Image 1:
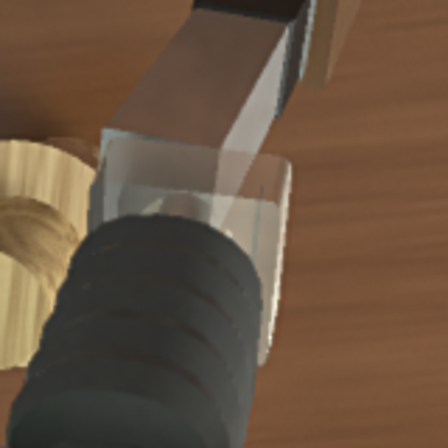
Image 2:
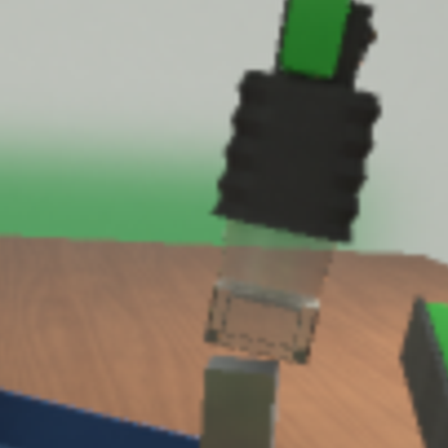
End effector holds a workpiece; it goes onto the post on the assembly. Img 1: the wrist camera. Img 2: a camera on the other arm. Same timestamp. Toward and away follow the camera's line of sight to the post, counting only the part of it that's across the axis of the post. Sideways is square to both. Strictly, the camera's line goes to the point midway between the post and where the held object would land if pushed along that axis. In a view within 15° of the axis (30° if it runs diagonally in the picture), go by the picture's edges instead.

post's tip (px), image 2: (243, 364)
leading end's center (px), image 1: (193, 227)
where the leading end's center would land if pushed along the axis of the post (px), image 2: (255, 360)
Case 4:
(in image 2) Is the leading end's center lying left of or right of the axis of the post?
right
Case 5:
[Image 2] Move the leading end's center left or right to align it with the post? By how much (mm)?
2.1 mm left
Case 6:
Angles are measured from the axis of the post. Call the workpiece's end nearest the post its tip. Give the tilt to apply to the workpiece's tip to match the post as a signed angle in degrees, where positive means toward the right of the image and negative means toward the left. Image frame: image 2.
+8°
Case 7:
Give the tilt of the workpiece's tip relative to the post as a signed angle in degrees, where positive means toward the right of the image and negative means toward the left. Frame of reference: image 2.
-8°
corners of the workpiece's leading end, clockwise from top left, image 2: (209, 328), (306, 350), (307, 366), (202, 342)
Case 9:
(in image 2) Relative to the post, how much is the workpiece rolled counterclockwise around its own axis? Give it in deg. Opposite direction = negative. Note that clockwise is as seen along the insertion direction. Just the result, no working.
2
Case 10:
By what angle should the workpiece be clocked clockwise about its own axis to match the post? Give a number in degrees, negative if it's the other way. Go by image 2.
2
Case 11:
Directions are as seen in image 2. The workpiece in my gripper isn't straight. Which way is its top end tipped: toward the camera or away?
Away from the camera.
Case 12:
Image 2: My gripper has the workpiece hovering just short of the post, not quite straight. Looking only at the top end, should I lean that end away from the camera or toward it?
Toward the camera.
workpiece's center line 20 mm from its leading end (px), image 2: (279, 238)
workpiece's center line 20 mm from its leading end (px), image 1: (163, 329)
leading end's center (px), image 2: (256, 346)
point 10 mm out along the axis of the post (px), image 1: (134, 227)
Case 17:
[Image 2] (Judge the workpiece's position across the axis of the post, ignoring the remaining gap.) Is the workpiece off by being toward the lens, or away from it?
Away from the lens, 4.7 mm.
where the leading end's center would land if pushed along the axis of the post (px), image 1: (198, 218)
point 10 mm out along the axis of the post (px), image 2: (247, 308)
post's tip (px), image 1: (154, 194)
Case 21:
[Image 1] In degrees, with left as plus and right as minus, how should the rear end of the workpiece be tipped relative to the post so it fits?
+6°
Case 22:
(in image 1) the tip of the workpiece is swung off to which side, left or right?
left
